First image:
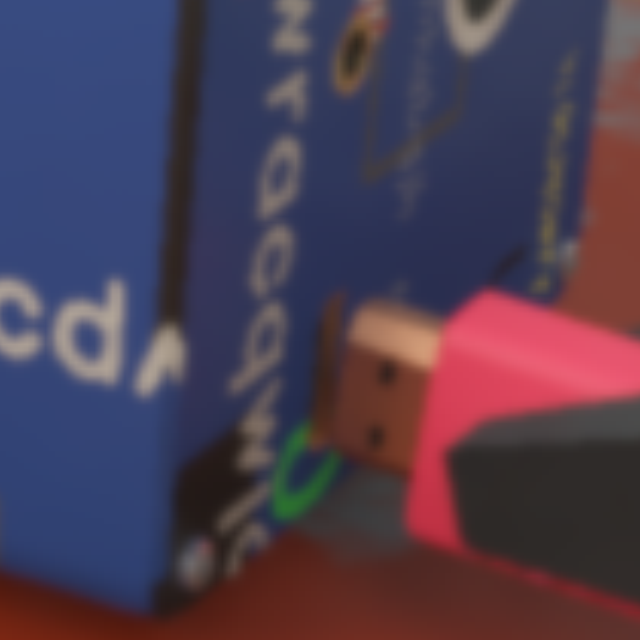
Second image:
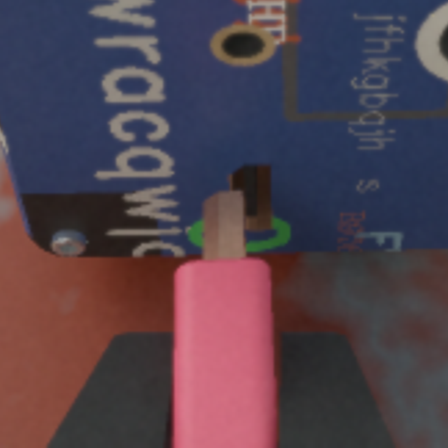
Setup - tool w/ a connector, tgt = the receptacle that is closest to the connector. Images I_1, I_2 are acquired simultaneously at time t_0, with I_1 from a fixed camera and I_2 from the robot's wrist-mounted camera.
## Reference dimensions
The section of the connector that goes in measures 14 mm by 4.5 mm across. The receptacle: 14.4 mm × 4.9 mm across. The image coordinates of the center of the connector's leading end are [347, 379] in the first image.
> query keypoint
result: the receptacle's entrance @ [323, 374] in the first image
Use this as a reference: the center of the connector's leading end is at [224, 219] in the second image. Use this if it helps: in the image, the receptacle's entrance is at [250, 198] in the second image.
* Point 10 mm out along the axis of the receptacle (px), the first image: [429, 405]
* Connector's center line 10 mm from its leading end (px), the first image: [454, 416]
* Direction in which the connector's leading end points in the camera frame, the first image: [-0.87, -0.35, 0.34]
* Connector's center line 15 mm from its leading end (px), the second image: [226, 354]
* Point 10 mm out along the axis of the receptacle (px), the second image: [250, 279]
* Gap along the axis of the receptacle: 3.6 mm
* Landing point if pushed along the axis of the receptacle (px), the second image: [225, 191]
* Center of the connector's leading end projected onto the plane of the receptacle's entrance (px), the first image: [309, 368]

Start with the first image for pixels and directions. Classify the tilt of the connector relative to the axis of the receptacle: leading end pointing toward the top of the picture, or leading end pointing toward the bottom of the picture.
Up

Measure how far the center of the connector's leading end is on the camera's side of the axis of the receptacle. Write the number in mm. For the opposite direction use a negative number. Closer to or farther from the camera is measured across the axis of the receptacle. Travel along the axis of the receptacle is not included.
3.4
